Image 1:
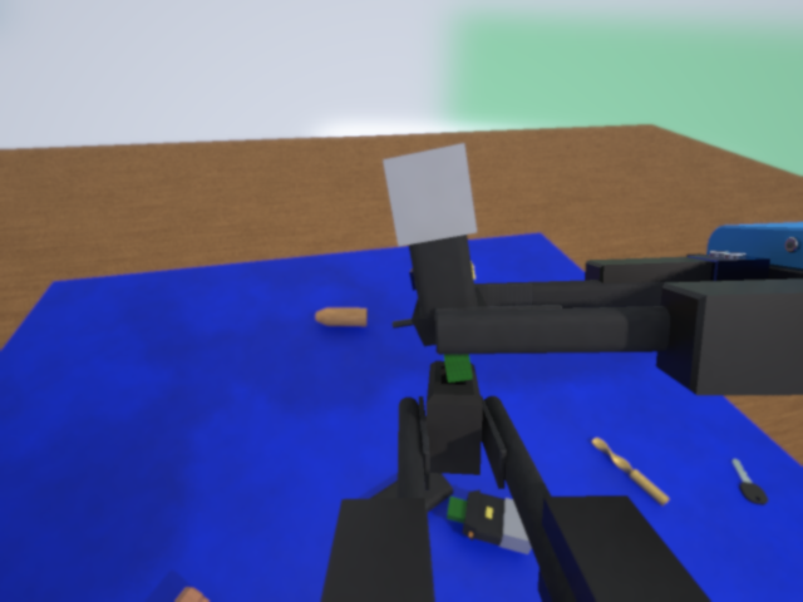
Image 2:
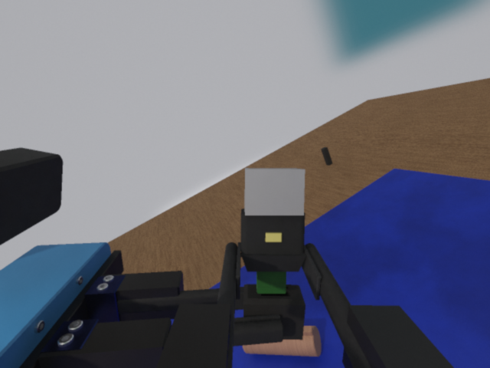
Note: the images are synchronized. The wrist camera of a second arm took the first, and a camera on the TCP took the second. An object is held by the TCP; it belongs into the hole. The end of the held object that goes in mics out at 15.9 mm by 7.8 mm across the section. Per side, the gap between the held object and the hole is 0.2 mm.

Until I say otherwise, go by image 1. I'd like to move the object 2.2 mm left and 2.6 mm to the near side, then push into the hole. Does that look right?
No. That move goes the wrong way. Swing the object's rear end 9° right, pivoting on its leading end. Move the object 2.2 mm left and 2.6 mm to the far side. Then push it straight in.
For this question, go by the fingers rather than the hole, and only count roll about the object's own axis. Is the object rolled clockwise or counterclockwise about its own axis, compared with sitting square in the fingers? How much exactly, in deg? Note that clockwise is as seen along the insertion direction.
0°
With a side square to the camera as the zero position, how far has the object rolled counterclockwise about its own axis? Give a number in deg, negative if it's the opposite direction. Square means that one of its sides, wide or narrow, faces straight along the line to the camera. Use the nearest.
-1
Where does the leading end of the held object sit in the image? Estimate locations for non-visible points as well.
[459, 371]
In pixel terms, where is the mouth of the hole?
[452, 375]
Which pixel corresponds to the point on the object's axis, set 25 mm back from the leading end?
[447, 298]
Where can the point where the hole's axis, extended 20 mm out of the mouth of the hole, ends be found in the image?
[453, 317]
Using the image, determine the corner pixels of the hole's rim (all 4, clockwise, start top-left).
[441, 366], [463, 366], [466, 385], [440, 384]
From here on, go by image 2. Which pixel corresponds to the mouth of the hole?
[274, 291]
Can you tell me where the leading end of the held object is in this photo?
[270, 290]
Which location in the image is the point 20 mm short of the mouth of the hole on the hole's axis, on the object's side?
[276, 260]
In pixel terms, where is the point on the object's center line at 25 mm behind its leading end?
[271, 246]
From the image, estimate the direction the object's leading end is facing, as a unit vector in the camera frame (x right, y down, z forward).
[-0.01, 1.00, 0.09]
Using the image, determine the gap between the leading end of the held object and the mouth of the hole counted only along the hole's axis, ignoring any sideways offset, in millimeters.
2.3 mm
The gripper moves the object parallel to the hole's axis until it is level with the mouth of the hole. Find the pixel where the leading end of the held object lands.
[270, 293]
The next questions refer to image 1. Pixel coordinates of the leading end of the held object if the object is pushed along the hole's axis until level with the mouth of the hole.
[459, 378]
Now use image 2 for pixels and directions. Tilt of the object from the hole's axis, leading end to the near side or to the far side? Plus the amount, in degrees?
near side, 9°
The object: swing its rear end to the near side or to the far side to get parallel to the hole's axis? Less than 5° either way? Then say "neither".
near side
